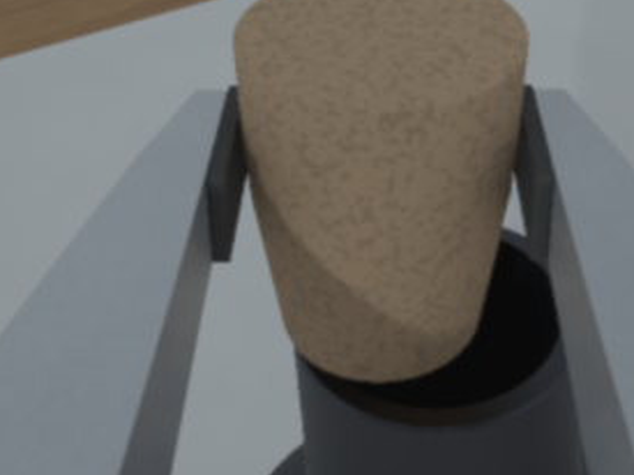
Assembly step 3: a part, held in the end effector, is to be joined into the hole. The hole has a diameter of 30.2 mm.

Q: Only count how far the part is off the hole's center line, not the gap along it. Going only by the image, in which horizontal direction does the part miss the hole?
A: Leftward
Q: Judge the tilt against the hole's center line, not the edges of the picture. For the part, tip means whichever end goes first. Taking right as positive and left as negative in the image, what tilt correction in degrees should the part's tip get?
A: 3°
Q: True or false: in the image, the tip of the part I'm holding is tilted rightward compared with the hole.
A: False
